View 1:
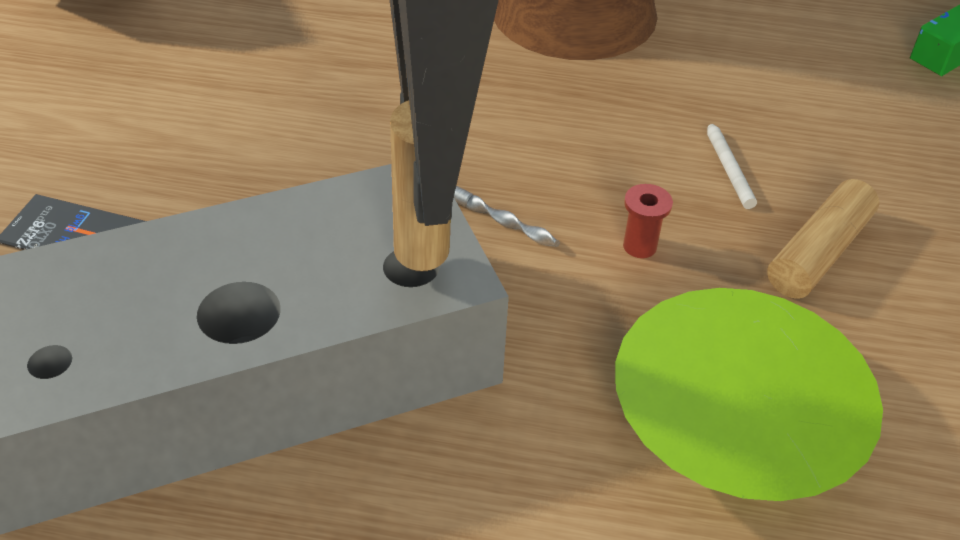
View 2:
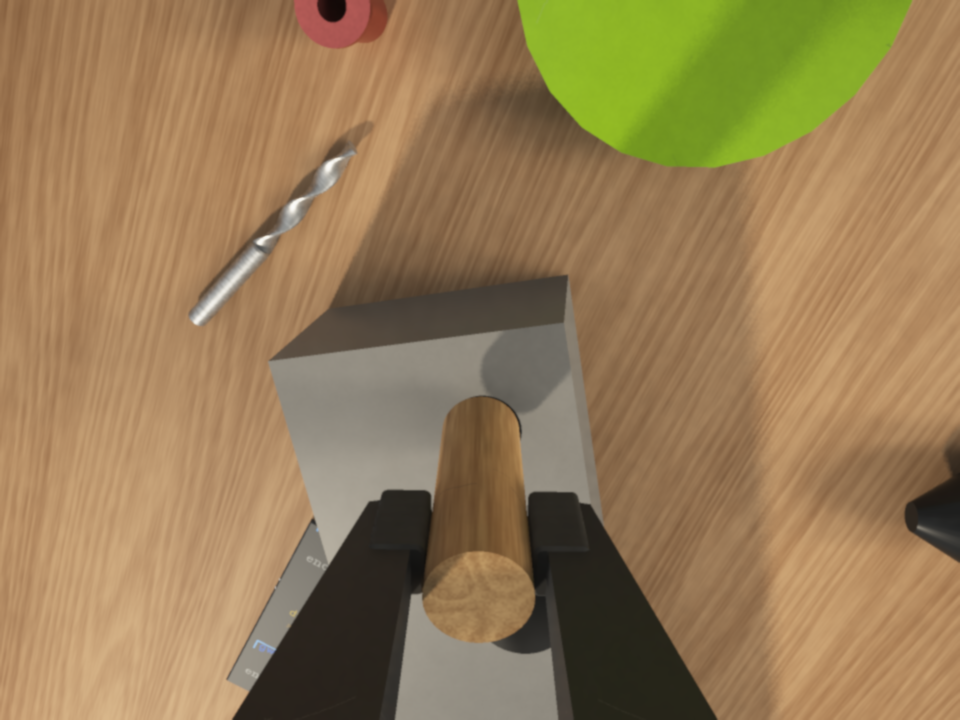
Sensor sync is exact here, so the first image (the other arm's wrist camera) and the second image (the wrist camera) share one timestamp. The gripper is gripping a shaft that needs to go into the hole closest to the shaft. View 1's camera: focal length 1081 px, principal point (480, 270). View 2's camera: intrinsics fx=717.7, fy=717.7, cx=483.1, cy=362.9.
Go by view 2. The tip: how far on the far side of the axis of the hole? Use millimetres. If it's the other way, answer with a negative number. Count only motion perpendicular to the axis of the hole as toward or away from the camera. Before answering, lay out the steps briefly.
View 2: tip at (480, 431), hole at (484, 429)
View 1: tip at (421, 248), hole at (411, 266)
Let g be the gap along the axis, d the offset away from view 2's camera, and s the offset to the right in view 2
s ≈ -0.6 mm
In view 2 it looks 0.5 mm out along the axis: 0.46 g + 0.89 d = 0.5
In view 1 it looks 4.9 mm out along the axis: 0.69 g + 0.09 d - 0.72 s = 4.9
Solving: g = 6.9 mm, d = -3.0 mm
So: -3.0

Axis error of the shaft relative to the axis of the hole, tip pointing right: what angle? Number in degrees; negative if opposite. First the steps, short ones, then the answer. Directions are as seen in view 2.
Tip at (480, 431)
30 mm back along its center line: (479, 517)
If it were straight, that would be at (455, 515)
The difference has a component of 23.7 px right
At about 6.31 px/mm, that's 23.7 / 6.31 = 3.8 mm
Its tail end leans asin(3.8 / 30) = 7° that way, so its tip points left
So: -7
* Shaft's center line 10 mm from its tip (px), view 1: (421, 225)
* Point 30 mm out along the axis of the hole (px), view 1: (409, 185)
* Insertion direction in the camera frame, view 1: [-0.03, 0.69, 0.73]
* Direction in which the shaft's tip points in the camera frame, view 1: [-0.05, 0.59, 0.81]
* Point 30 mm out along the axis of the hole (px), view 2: (461, 508)
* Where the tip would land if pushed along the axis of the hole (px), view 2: (485, 416)
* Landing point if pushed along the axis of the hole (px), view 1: (422, 265)
